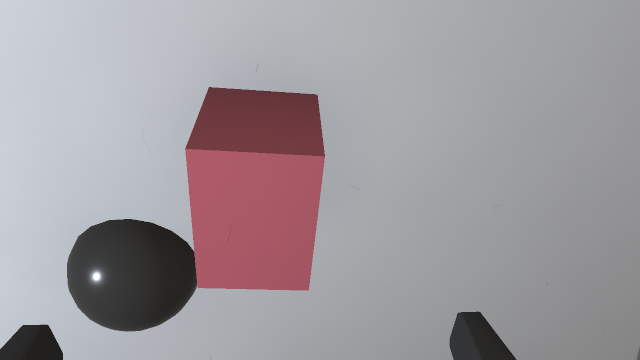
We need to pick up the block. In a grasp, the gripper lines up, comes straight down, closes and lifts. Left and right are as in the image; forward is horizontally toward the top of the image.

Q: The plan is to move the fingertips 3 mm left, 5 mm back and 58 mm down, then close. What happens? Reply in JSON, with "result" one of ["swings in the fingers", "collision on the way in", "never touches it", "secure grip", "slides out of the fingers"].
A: {"result": "secure grip"}
